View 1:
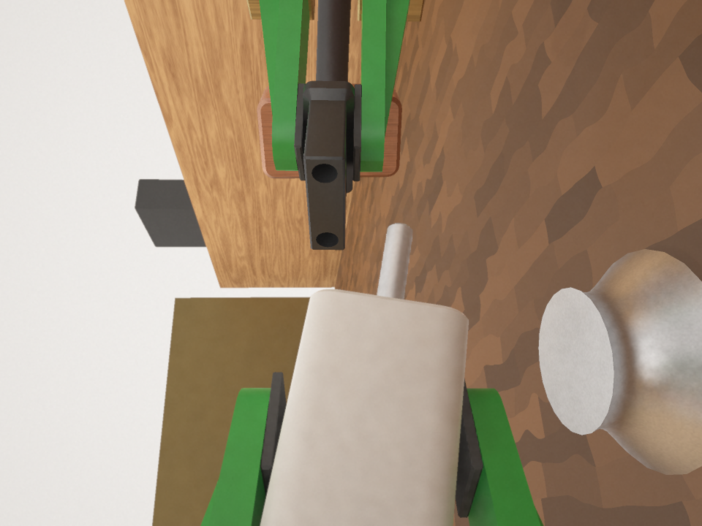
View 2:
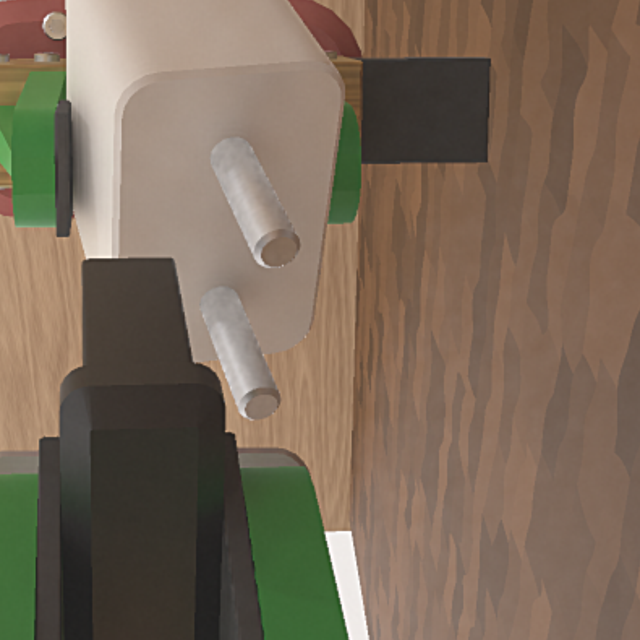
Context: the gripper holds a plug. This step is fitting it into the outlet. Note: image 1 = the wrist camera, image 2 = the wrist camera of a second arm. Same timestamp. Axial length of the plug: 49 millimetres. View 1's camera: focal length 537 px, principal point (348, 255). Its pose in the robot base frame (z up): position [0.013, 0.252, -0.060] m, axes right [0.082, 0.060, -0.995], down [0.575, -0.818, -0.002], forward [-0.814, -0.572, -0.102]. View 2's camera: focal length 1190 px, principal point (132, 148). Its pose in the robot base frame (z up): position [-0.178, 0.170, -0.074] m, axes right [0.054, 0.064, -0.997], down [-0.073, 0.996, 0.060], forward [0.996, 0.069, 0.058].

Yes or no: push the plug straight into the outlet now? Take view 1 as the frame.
No. Tilt the plug's tail end 9 degrees to the right and 13 degrees nearer to the camera, pivoting on its leading end. Shift the plug 13.7 mm to the left. Then guide it straight in.
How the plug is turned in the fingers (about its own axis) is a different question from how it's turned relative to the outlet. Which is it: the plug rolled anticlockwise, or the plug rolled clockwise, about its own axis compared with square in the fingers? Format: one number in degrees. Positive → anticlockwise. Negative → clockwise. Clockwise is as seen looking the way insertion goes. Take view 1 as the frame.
1
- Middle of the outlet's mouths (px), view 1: (326, 208)
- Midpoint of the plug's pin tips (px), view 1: (396, 253)
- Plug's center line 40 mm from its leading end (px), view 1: (362, 481)
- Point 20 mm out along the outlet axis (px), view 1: (321, 290)
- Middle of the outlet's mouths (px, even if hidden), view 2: (128, 399)
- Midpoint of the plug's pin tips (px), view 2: (269, 333)
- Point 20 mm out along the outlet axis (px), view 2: (119, 291)
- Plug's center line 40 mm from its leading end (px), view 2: (173, 115)
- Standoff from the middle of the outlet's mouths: 11.4 mm
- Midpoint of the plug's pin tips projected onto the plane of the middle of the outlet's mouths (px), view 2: (290, 398)
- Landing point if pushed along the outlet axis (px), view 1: (394, 208)
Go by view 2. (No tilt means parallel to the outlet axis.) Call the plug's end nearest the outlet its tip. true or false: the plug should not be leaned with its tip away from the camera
true
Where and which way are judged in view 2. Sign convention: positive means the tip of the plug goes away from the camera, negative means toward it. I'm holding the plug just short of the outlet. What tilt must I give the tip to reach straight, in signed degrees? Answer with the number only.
-14
